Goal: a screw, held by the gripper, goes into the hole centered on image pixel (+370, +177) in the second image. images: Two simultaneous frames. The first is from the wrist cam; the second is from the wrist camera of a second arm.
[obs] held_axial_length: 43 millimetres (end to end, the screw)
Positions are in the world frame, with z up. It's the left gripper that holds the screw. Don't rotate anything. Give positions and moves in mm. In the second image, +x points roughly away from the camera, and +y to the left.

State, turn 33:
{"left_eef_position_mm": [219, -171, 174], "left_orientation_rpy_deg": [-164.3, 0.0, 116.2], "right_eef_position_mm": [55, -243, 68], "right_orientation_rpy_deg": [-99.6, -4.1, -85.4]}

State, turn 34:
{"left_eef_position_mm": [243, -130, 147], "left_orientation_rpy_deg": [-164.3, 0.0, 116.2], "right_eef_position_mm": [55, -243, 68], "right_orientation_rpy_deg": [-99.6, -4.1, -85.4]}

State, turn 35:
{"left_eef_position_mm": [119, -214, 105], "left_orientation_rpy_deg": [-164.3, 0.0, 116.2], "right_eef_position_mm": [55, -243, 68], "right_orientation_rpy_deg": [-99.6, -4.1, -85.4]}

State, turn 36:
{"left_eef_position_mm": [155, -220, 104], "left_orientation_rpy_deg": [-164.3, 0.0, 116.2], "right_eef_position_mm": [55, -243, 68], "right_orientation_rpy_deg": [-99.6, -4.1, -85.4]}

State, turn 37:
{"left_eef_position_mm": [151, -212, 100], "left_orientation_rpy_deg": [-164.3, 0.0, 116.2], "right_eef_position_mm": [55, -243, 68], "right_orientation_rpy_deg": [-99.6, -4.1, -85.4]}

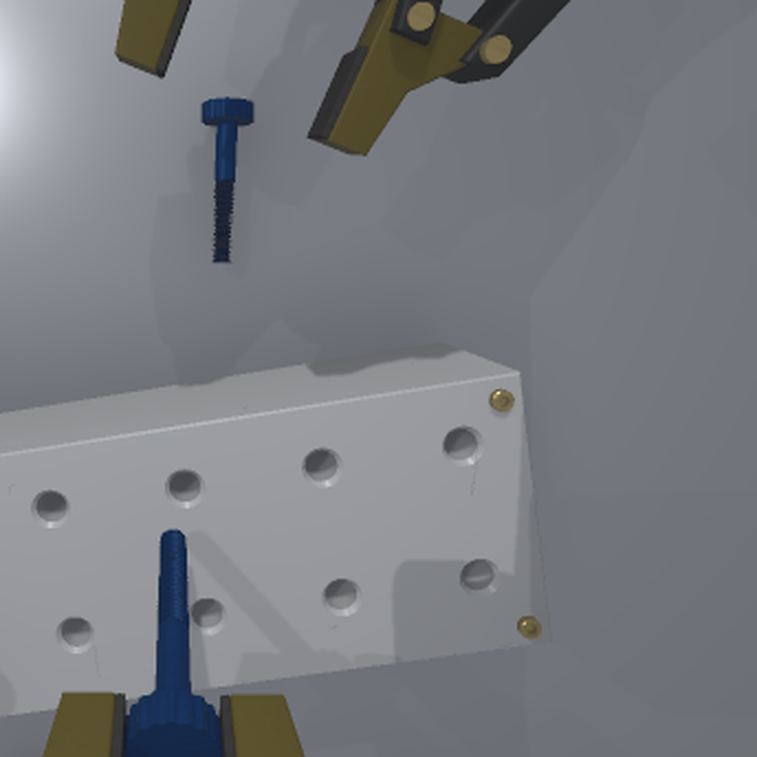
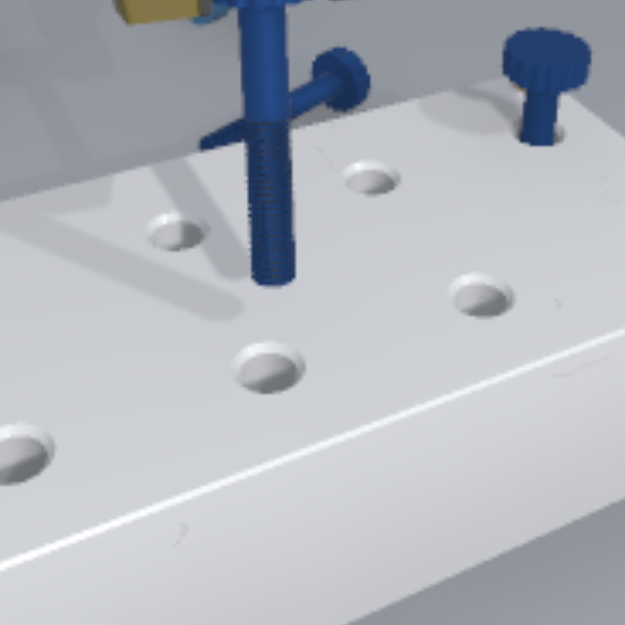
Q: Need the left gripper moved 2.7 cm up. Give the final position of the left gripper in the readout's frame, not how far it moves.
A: [151, -212, 127]
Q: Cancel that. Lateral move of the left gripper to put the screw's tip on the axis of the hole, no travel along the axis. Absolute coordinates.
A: [188, -221, 100]
